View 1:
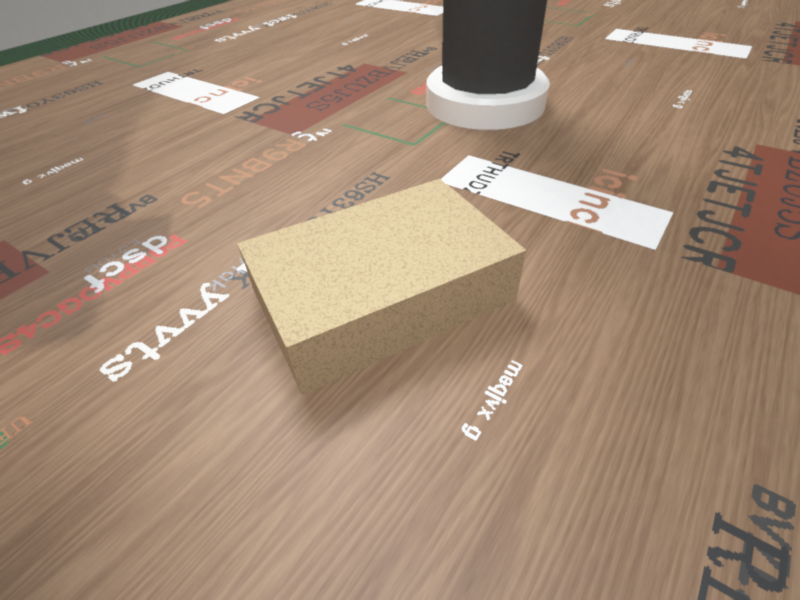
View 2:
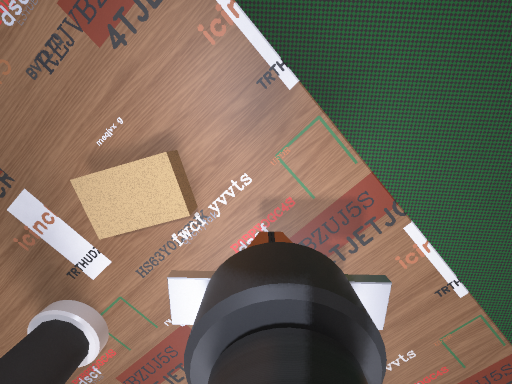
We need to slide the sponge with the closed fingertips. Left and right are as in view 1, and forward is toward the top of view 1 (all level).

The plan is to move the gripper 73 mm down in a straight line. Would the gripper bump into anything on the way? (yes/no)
no
